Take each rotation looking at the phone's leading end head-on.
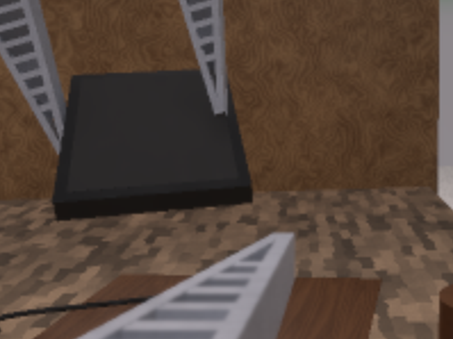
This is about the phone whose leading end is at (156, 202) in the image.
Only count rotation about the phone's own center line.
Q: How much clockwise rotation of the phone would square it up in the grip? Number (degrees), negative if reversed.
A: -15.9

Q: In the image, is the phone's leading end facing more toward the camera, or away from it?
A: toward
